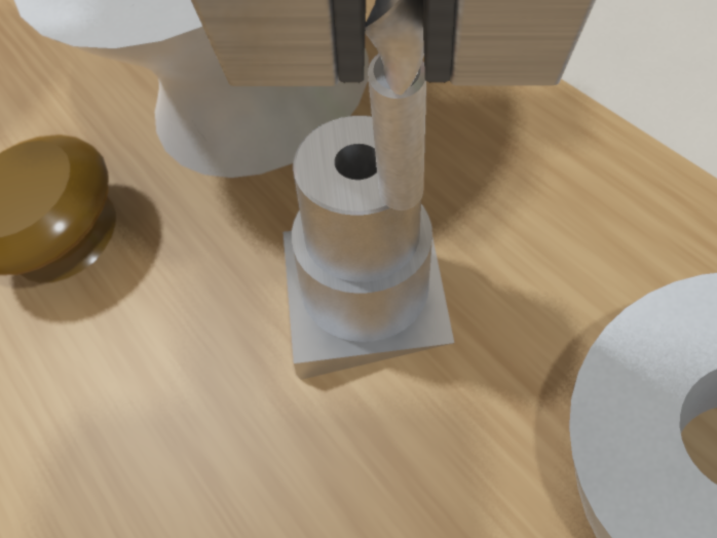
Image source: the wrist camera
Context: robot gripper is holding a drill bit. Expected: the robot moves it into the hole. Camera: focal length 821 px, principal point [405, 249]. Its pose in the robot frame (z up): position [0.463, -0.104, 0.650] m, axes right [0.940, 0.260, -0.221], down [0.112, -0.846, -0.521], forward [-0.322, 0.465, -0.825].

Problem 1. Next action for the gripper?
Tilt the drill bit's rear end 14 degrees further from the camera, pivoting on its leading end. Shift the drill bit 5.8 mm to the left and 7.4 mm further from the camera. Then push it straight in.

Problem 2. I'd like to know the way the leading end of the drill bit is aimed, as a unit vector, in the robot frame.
[-0.25, 0.14, -0.96]

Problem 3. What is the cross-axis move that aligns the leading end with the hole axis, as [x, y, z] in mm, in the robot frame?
[-7.7, 5.3, 1.2]

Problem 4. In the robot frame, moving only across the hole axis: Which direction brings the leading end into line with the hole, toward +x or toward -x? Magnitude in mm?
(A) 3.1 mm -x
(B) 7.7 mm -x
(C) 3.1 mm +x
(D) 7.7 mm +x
B

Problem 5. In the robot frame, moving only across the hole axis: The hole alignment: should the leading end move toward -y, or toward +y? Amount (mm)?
+y, 5.3 mm
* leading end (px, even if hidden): [401, 191]
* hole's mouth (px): [358, 161]
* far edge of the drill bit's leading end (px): [400, 175]
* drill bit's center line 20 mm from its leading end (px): [398, 117]
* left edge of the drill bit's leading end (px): [383, 192]
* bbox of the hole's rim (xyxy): [334, 143, 381, 180]
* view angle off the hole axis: 40 degrees
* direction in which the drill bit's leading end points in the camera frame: [0.01, 0.35, 0.94]
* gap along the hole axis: 2.3 mm
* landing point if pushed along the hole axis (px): [401, 202]
